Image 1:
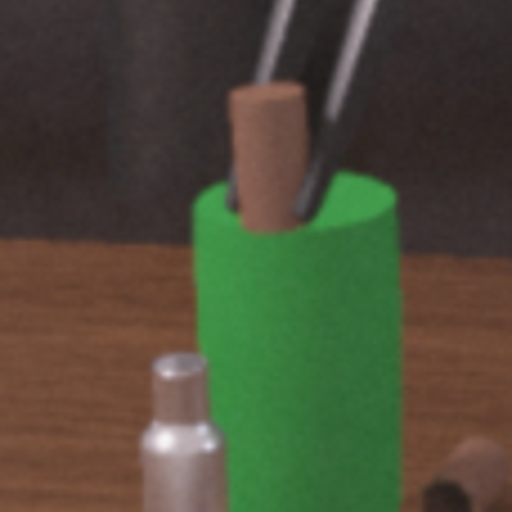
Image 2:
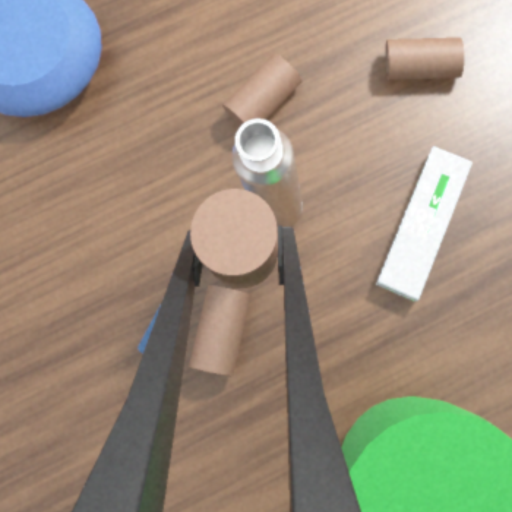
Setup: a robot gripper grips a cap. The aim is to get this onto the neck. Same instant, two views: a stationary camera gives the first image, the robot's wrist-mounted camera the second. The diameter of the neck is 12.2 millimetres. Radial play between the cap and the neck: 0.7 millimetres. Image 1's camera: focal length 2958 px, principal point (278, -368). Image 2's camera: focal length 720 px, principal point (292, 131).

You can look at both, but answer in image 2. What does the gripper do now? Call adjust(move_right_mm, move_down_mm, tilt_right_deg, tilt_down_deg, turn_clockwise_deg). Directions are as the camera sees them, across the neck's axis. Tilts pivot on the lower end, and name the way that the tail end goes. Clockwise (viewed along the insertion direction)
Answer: adjust(0.9, -33.6, -3, 0, 0)
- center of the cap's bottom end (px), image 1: (278, 223)
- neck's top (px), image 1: (180, 363)
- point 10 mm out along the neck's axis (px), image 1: (178, 318)
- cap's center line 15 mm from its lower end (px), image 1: (272, 158)
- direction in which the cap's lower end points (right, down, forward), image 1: [0.09, 0.99, 0.06]
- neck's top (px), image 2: (257, 139)
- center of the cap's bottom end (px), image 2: (242, 252)
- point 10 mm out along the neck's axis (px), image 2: (253, 129)
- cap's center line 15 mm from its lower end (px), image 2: (238, 242)
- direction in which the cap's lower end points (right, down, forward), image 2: [-0.01, 0.29, 0.96]
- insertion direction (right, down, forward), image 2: [0.05, 0.29, 0.96]
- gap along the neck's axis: 23 mm
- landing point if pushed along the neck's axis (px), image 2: (252, 263)
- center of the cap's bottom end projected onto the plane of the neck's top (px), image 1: (281, 321)

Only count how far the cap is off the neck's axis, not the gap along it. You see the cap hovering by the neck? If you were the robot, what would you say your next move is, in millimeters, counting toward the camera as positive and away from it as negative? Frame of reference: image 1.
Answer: +25 mm

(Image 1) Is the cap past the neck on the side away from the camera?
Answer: Yes
